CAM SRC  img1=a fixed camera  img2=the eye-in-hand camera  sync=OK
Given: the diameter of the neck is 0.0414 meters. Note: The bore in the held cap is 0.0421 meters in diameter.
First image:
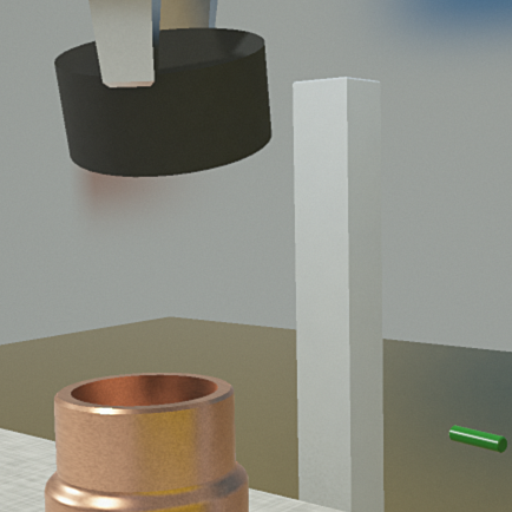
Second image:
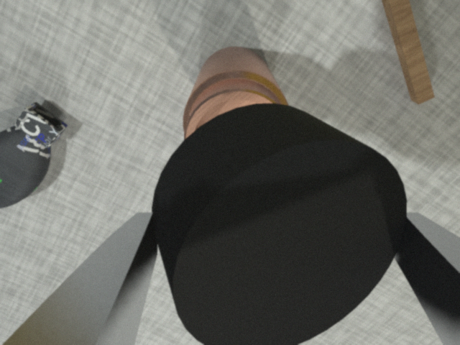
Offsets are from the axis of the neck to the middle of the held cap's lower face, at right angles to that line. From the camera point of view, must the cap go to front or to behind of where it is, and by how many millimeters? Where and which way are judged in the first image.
To behind, 4 mm
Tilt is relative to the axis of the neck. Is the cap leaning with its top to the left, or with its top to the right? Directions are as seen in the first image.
Top to the left
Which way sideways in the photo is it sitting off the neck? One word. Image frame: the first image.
right
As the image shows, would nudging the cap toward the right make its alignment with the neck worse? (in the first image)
Yes
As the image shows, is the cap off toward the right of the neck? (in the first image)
Yes
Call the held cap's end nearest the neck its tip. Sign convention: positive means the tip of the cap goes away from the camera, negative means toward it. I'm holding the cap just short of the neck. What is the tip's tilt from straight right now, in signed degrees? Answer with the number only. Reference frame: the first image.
19
